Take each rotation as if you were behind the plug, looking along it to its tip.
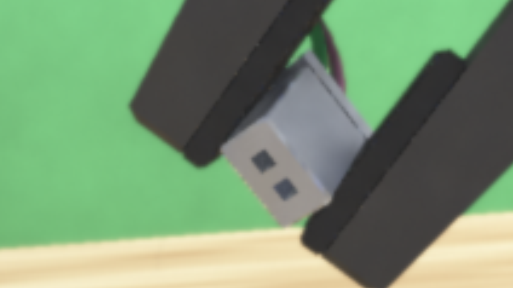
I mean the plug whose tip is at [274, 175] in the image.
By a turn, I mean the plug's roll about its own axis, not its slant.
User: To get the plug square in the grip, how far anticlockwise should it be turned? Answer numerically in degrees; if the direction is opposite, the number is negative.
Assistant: -18
